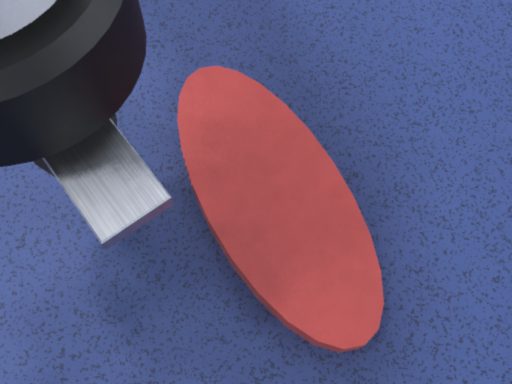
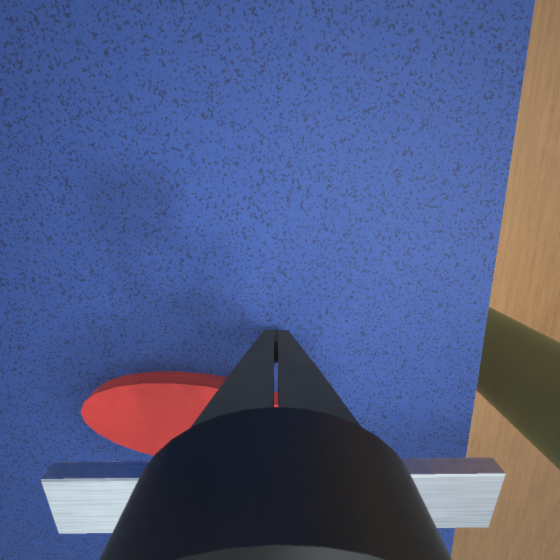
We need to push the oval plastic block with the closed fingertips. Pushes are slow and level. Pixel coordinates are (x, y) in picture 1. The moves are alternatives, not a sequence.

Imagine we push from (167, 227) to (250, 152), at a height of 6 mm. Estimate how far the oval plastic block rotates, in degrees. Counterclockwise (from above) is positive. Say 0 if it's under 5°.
-30

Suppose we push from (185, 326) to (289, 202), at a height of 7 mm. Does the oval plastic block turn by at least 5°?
Yes

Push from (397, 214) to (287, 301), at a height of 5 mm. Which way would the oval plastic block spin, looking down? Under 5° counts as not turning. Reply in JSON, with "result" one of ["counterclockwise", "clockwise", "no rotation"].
{"result": "clockwise"}

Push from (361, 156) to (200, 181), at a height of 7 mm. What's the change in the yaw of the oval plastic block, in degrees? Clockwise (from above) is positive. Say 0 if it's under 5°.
-38

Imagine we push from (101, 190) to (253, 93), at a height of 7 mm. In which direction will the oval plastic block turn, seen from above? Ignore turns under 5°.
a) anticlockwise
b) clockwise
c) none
b

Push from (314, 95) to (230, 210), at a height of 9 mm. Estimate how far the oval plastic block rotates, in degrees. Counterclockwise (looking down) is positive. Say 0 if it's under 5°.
18

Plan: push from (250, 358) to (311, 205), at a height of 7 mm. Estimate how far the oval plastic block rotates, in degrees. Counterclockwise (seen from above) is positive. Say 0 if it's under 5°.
21

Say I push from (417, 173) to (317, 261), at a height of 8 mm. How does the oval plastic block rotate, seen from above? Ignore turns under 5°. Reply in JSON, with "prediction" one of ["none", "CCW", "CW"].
{"prediction": "CW"}

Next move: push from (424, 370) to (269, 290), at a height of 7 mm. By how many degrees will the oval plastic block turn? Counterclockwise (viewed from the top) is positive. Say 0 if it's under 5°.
-21
